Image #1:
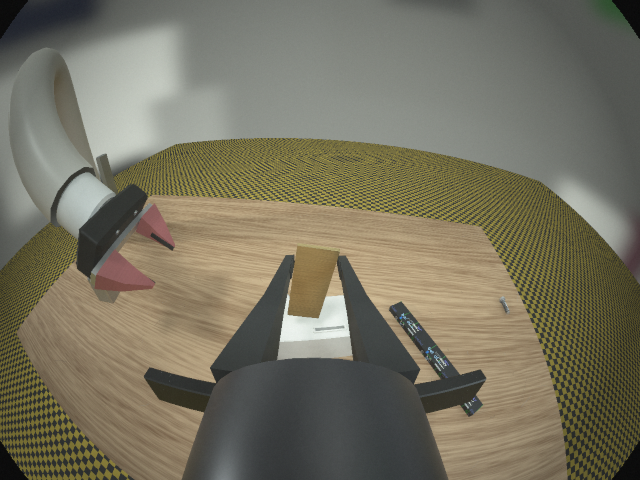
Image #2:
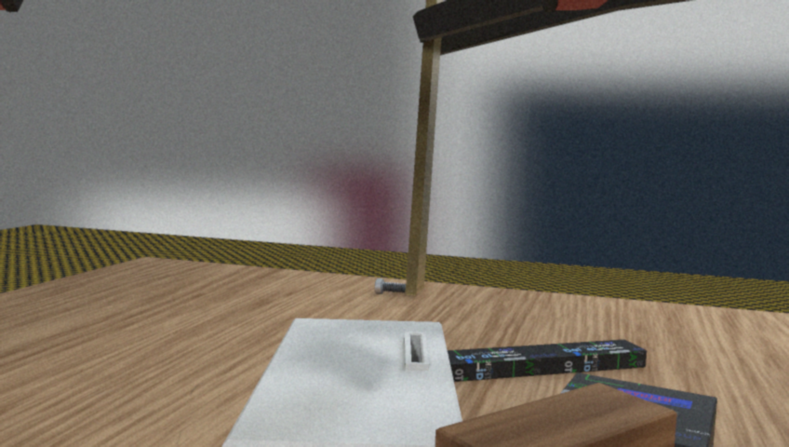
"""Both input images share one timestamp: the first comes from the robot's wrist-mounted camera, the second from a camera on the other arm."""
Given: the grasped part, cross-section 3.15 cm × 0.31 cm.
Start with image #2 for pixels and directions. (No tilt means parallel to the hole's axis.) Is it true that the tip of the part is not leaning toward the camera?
No

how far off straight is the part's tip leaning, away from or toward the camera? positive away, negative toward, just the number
-9°

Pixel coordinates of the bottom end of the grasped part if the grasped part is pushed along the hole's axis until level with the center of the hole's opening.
[412, 374]

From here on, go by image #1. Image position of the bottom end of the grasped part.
[303, 315]

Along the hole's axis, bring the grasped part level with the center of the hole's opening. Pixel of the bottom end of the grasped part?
[303, 328]

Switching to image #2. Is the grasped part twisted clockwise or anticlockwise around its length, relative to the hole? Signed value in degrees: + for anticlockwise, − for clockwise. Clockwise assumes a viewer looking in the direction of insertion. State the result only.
-6

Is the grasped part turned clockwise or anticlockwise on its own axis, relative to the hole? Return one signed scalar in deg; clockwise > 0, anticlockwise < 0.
6

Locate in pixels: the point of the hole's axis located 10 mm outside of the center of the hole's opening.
[416, 318]

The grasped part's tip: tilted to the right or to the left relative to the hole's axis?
Left

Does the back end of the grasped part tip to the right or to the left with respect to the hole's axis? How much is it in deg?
2° right

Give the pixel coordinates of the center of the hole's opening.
[416, 346]

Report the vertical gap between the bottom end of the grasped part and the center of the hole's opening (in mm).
25.5

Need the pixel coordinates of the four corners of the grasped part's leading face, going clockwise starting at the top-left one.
[405, 294], [414, 288], [423, 289], [416, 295]

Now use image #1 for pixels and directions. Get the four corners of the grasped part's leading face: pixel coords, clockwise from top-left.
[287, 312], [318, 316], [318, 318], [287, 315]

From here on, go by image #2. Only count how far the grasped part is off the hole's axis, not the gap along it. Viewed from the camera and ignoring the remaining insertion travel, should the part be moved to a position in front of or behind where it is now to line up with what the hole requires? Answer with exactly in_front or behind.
behind

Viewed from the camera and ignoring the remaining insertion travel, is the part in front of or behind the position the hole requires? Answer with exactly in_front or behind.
in_front

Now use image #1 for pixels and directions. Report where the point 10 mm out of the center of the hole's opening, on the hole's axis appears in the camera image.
[330, 323]

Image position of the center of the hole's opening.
[329, 328]

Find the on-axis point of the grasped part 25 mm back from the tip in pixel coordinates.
[306, 301]

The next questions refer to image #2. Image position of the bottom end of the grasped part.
[415, 291]

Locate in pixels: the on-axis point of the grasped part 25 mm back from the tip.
[421, 207]

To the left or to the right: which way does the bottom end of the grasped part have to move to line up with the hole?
Right

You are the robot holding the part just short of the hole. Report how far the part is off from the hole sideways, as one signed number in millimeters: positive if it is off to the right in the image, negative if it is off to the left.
-0.8 mm

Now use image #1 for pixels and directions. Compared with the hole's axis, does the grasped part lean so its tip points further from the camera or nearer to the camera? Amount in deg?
1° further

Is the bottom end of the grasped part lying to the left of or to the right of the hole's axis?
Left

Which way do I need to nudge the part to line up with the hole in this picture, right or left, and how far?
Right, 28.2 mm
